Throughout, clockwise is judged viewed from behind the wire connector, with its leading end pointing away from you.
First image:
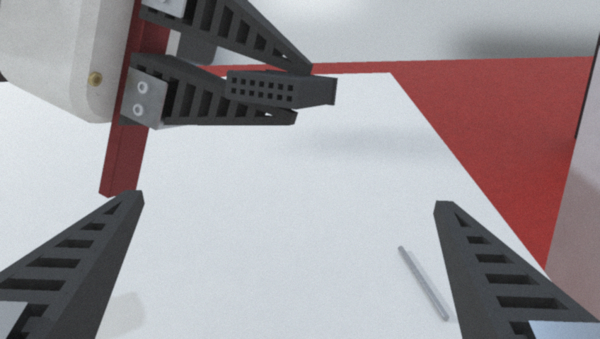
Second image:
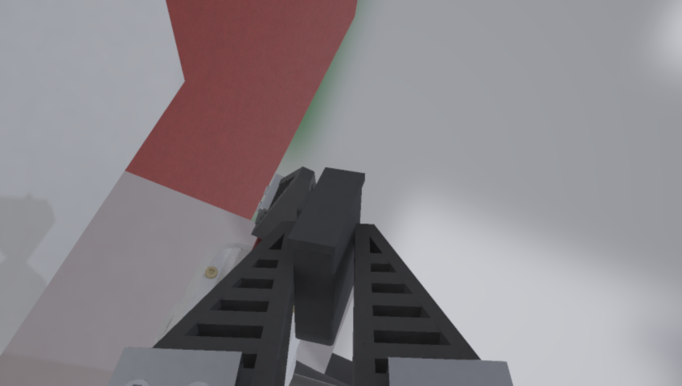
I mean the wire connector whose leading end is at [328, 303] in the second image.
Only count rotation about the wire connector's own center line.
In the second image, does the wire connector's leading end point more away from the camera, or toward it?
away

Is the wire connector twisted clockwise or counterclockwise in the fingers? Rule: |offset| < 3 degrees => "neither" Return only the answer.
clockwise
